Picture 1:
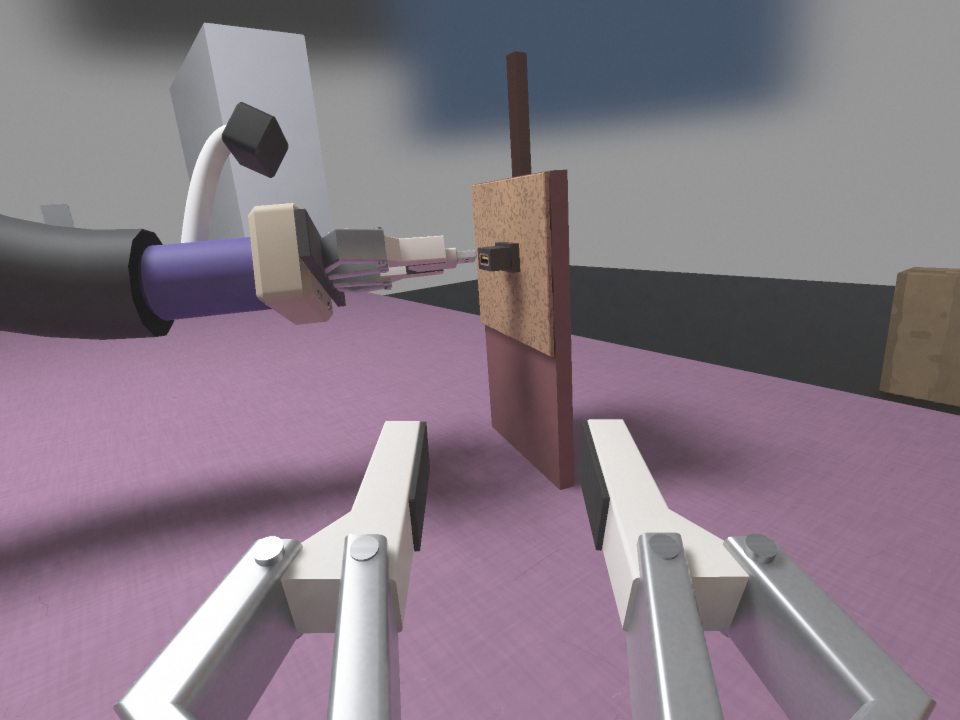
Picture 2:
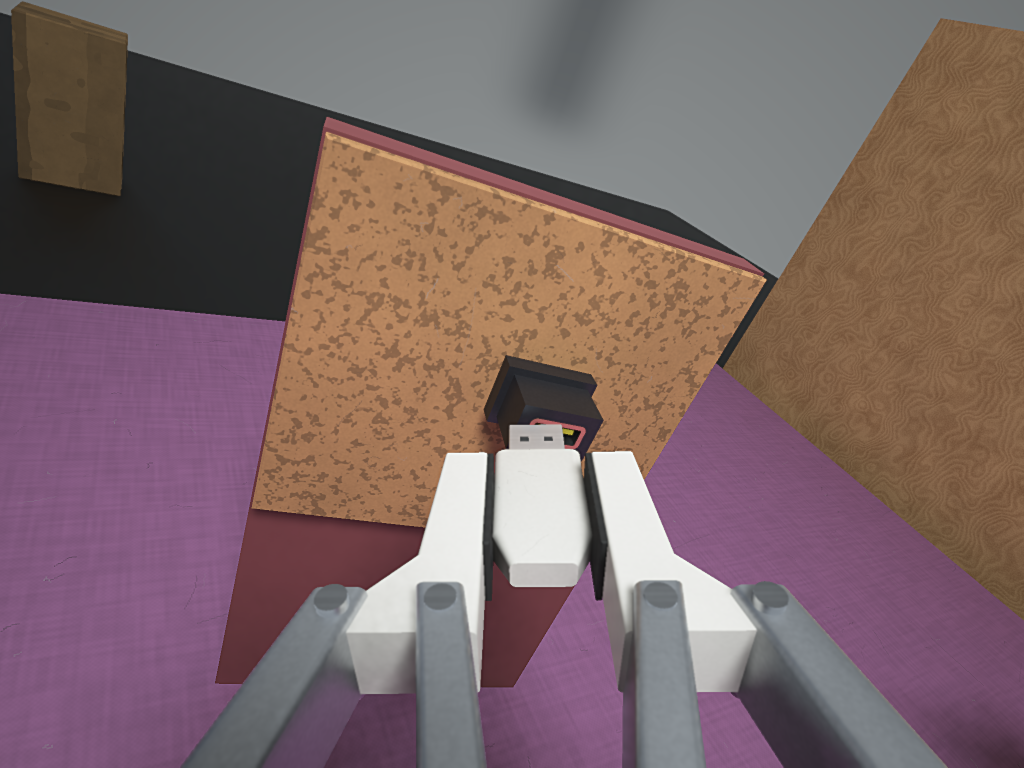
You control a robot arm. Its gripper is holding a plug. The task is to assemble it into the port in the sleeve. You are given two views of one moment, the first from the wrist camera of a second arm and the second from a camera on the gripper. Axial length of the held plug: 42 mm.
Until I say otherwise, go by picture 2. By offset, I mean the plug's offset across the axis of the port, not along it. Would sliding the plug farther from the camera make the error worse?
No
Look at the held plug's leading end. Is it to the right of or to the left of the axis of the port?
Left
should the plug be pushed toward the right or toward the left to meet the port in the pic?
toward the right
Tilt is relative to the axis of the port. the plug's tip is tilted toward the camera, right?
no
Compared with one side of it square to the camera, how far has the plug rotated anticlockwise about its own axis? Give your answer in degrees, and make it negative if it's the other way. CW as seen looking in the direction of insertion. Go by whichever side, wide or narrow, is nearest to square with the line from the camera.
-3
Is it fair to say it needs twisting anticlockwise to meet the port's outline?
No
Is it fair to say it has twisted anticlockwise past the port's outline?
Yes
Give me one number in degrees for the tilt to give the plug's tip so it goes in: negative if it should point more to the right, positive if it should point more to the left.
+10°
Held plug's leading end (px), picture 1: (474,256)
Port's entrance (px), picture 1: (484,259)
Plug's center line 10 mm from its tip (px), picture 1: (459,257)
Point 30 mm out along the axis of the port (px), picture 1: (437,264)
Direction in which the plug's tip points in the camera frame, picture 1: [0.98, -0.12, 0.13]
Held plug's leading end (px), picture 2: (535,432)
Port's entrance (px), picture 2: (555,434)
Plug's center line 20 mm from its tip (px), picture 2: (538,489)
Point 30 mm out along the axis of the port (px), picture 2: (593,527)
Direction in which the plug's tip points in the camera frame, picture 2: [0.00, -0.51, 0.86]
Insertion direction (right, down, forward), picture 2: [-0.19, -0.55, 0.81]
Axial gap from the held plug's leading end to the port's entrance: 3 mm
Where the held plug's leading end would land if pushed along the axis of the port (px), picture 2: (532,423)
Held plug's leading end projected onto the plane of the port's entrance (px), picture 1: (479,255)
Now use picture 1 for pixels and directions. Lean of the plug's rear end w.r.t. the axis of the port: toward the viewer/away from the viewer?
Away
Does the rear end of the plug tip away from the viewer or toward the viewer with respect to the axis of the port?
Away
